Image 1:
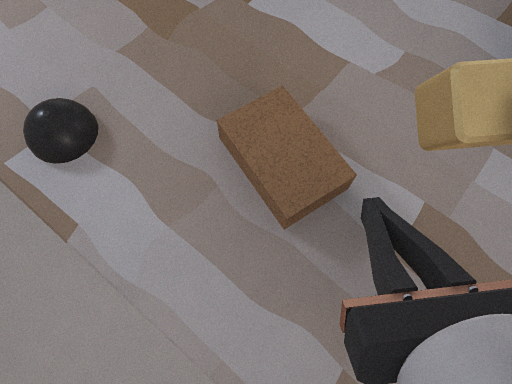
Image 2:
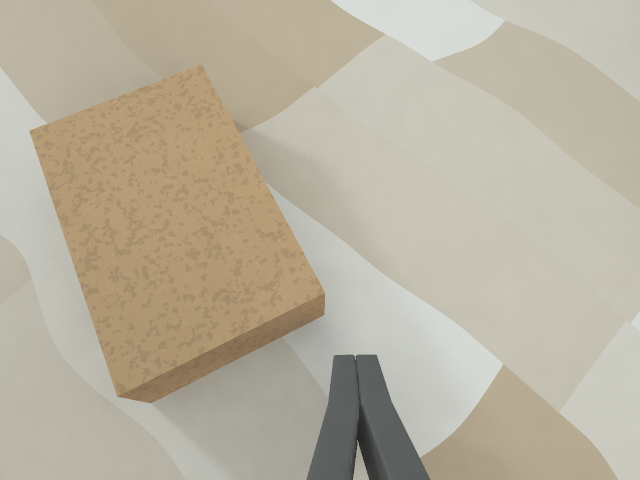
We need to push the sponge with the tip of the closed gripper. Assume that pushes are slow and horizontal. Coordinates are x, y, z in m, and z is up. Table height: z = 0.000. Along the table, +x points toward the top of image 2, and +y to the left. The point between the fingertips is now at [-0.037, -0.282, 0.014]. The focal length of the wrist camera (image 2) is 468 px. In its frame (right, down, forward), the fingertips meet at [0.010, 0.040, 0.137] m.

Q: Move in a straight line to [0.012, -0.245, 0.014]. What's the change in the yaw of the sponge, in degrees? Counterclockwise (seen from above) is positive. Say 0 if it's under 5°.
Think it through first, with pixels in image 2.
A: The push goes from [354, 377] to [241, 226].
In image 2, it goes mostly up.
The center of mass is at [178, 223].
The push's line passes right of the center of mass.
Pushing up, right of the center of mass, turns it counterclockwise.
Answer: 15

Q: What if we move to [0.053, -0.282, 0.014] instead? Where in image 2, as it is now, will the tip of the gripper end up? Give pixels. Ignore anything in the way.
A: [347, 124]
